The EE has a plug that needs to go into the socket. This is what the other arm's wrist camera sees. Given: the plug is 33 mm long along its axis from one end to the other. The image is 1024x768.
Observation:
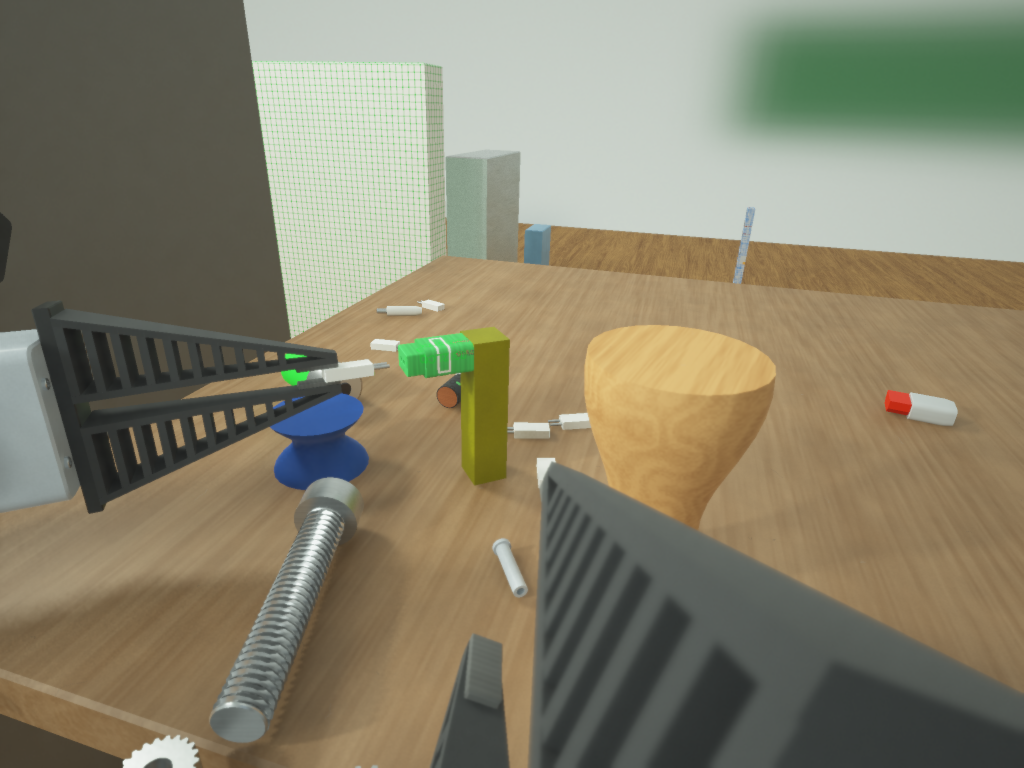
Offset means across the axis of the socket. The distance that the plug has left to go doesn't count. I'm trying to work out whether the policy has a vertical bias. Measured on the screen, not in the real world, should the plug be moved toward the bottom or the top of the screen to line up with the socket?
Top
